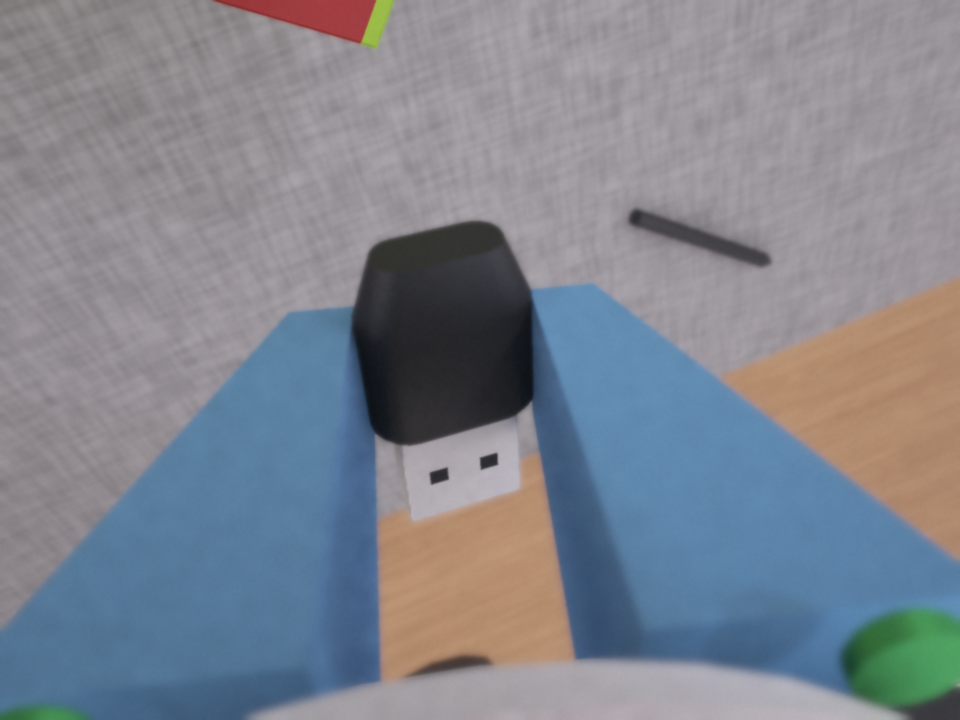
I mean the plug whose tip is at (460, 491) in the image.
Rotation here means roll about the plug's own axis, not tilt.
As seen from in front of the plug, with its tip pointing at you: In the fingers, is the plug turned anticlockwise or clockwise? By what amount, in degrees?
Clockwise, 14.7°
